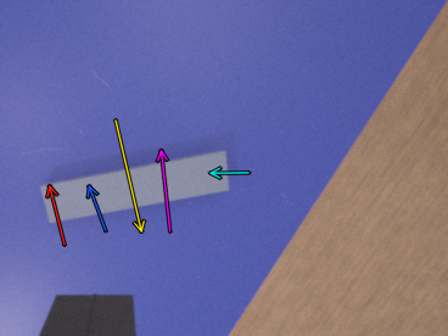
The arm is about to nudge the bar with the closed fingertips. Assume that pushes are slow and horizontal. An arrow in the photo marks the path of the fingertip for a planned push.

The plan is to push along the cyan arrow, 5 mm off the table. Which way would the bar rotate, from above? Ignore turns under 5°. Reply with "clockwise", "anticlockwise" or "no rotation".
no rotation
